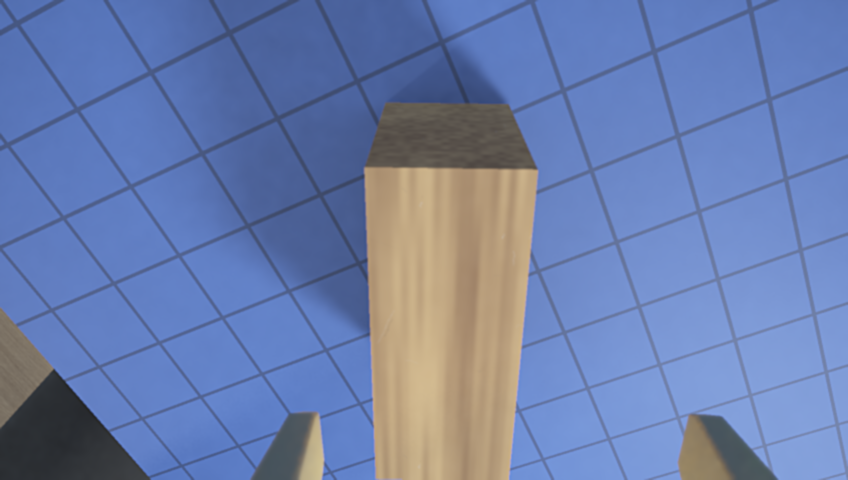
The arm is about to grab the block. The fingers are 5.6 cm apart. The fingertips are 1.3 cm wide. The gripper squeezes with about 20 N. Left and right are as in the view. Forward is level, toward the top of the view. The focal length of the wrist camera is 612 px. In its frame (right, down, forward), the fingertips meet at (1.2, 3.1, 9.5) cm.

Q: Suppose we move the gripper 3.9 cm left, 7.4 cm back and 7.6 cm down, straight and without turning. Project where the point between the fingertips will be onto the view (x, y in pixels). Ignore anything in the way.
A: (343, 438)

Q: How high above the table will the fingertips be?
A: 3.3 cm

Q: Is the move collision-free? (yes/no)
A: no

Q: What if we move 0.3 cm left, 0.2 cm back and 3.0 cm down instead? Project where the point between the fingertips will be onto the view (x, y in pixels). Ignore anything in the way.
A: (471, 338)
